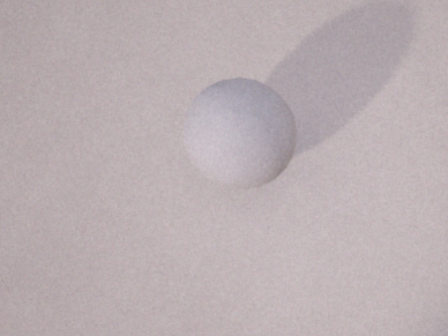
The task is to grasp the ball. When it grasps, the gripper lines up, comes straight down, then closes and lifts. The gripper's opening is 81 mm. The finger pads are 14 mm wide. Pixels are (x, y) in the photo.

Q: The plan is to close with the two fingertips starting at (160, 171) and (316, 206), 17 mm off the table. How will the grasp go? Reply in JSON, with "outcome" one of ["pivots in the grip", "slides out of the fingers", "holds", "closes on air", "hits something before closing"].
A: {"outcome": "slides out of the fingers"}
